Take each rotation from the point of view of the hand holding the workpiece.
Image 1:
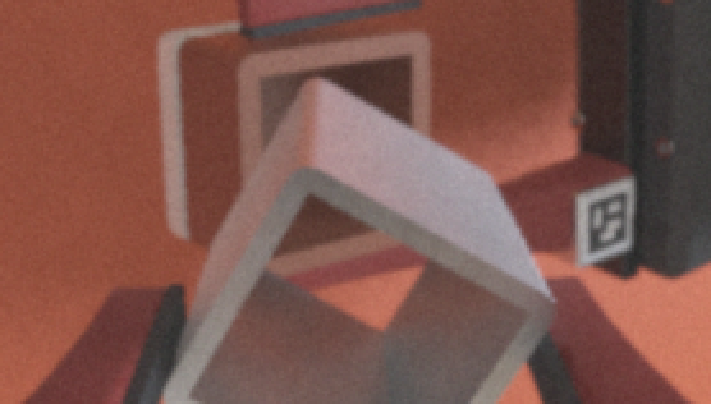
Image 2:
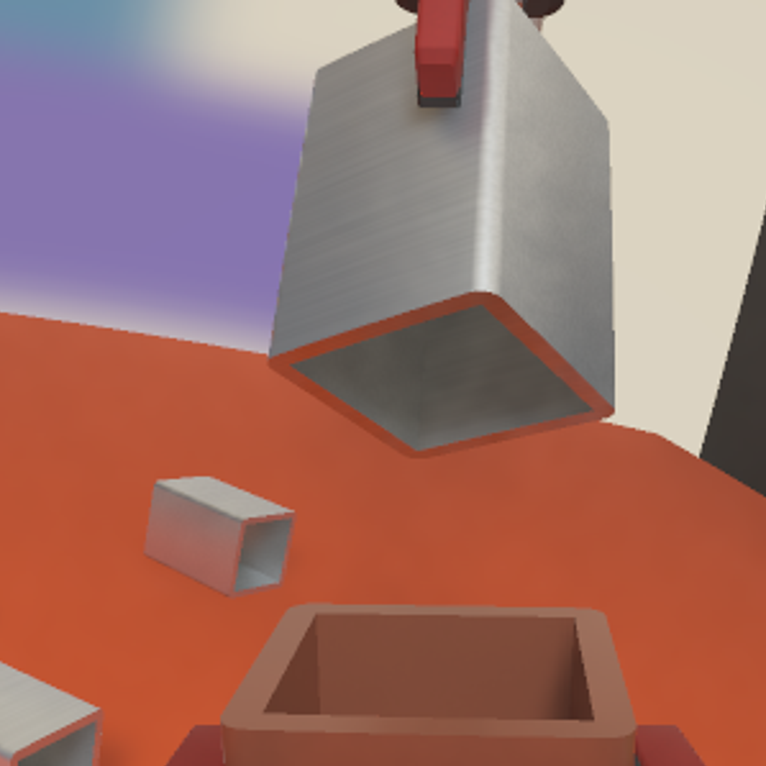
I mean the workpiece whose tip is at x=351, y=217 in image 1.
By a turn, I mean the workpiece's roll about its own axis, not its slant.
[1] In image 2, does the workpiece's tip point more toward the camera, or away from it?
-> Toward
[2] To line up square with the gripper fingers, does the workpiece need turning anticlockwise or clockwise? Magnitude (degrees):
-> 31.5 degrees anticlockwise
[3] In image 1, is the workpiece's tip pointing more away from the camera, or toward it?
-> Away
